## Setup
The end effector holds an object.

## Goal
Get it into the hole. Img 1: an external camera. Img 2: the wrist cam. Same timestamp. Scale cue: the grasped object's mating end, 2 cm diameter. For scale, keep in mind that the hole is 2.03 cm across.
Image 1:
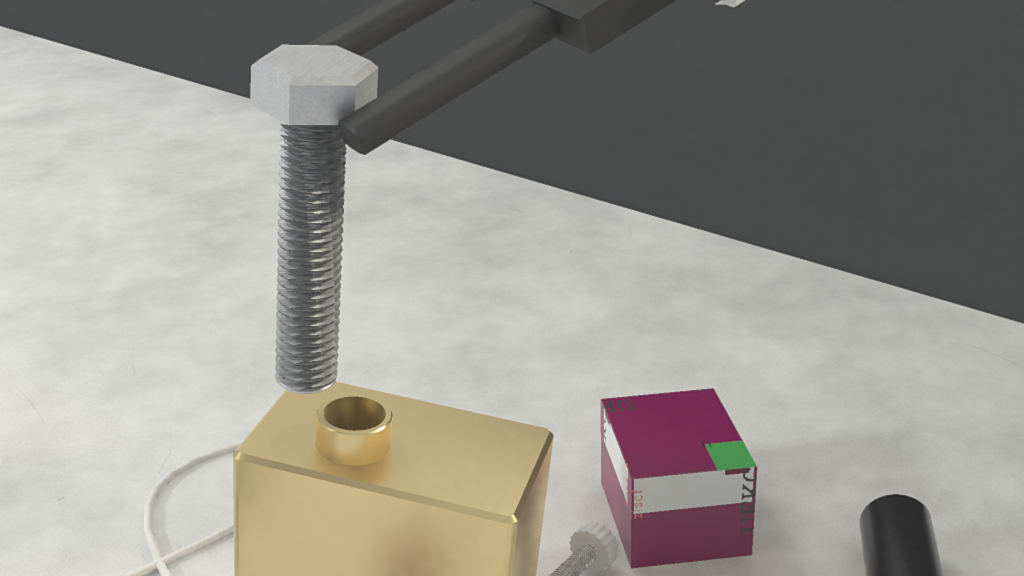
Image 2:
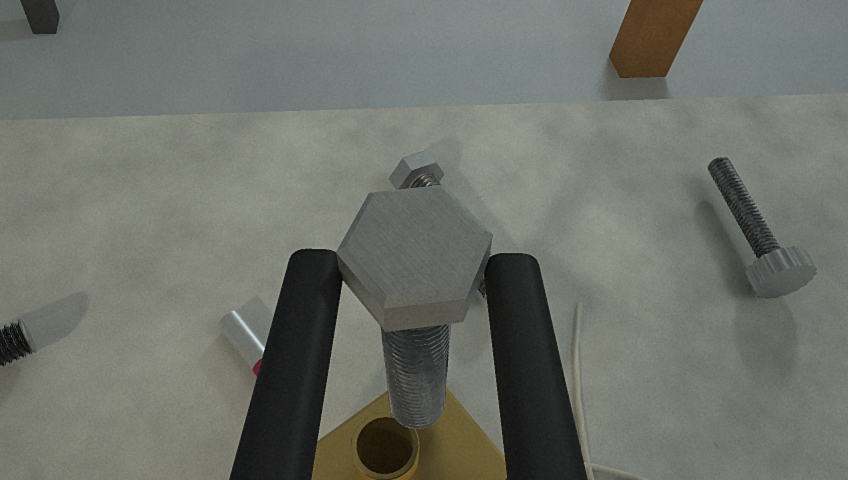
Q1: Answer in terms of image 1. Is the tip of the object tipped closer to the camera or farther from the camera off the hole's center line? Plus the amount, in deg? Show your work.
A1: Tip at (306, 378)
50 mm back along its center line: (310, 239)
If it were straight, that would be at (309, 238)
The difference has a component of 0.8 px closer to the camera
At about 1.42 px/mm, that's 0.8 / 1.42 = 0.6 mm
Its tail end leans asin(0.6 / 50) = 1° that way, so its tip points farther from the camera
=> 1 deg farther
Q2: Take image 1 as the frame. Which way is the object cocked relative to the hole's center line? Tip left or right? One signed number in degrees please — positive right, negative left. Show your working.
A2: Tip at (306, 378)
50 mm back along its center line: (310, 239)
If it were straight, that would be at (309, 238)
The difference has a component of 1.4 px right
At about 3.34 px/mm, that's 1.4 / 3.34 = 0.4 mm
Its tail end leans asin(0.4 / 50) = 0° that way
=> 0
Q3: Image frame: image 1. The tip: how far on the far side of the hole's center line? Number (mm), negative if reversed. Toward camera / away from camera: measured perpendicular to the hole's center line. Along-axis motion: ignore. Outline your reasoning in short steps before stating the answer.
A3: Image 1: tip at (306, 378), hole at (354, 413)
Image 2: tip at (416, 402), hole at (384, 444)
Let g be the gap along the axis, d the offset away from image 1's camera, and s the offset to the right in image 1
s ≈ -15.8 mm
In image 1 it looks 10.6 mm out along the axis: 0.84 g + 0.55 d + 0.01 s = 10.6
In image 2 it looks 12.5 mm across the axis (right is positive): 0.79 d - 0.62 s = 12.5
Solving: g = 10.6 mm, d = 3.4 mm
=> 3.4
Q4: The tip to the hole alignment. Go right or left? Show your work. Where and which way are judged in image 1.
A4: Tip at (306, 378), hole at (354, 413)
Gap along the axis ≈ 10.6 mm
Pushed straight in, it lands at (305, 406)
Its miss has a component of 49.2 px left
Scale that way ≈ 3.11 px/mm
Offset = 49.2 / 3.11 = 15.8 mm
=> Right
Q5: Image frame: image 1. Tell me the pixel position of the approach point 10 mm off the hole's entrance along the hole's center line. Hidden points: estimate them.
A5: (355, 387)
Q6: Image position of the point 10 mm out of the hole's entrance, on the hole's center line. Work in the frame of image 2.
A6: (384, 436)
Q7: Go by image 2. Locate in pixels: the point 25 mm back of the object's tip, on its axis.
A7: (416, 375)
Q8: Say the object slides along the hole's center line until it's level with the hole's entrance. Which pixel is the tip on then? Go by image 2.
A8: (416, 412)
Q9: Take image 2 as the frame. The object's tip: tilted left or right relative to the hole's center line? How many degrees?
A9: 1 deg right
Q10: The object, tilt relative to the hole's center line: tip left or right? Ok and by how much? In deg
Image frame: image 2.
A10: 1 deg right
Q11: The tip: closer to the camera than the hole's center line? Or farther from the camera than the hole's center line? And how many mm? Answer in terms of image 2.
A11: 11.2 mm farther
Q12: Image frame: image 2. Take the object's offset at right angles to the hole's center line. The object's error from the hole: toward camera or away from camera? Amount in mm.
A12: Away from camera, 11.2 mm.
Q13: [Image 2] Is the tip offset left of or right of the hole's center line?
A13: Right
